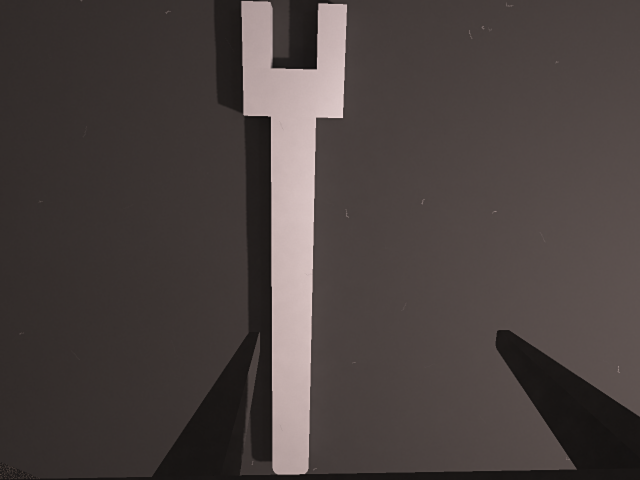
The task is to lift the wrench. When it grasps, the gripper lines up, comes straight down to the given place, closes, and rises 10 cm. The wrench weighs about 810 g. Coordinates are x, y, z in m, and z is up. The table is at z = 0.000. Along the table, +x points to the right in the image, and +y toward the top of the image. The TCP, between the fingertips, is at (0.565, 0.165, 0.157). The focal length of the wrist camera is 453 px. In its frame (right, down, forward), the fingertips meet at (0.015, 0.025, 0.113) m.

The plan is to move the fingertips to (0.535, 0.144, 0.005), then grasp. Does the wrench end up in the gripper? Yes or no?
Yes

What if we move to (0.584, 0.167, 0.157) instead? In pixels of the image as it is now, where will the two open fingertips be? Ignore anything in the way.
(336, 333) and (571, 331)

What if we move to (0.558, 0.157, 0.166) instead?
(225, 389) and (474, 386)
